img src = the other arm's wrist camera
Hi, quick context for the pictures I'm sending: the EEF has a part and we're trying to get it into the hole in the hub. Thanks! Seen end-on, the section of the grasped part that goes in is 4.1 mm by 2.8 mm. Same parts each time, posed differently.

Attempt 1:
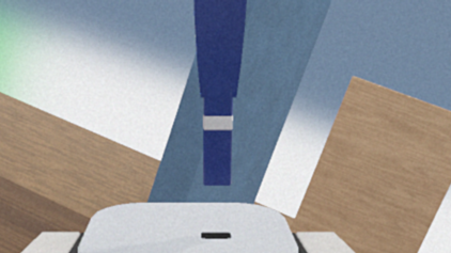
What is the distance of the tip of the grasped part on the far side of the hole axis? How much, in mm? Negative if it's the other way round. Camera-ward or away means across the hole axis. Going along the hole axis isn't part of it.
0

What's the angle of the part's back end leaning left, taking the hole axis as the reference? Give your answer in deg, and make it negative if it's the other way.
0

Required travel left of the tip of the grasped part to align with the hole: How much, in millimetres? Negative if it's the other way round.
0
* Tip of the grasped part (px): (216, 183)
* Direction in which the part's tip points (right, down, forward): [0.00, 0.93, 0.38]
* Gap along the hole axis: 8 mm

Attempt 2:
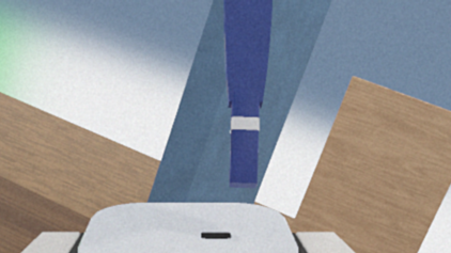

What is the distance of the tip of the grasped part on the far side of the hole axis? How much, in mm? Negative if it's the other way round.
0

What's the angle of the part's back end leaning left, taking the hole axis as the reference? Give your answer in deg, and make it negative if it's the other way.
0

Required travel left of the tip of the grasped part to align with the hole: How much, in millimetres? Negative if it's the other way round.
4
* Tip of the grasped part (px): (243, 185)
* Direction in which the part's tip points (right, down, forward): [-0.04, 0.99, -0.12]
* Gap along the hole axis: 8 mm

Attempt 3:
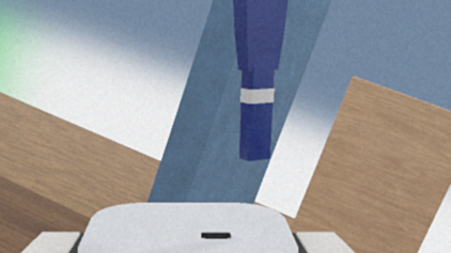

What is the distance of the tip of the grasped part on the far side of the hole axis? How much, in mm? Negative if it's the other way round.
1

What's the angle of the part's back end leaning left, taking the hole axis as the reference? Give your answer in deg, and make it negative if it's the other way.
0

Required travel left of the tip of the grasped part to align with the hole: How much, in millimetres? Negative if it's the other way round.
5
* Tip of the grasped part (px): (254, 158)
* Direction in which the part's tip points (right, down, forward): [0.00, 0.93, 0.38]
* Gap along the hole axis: 12 mm
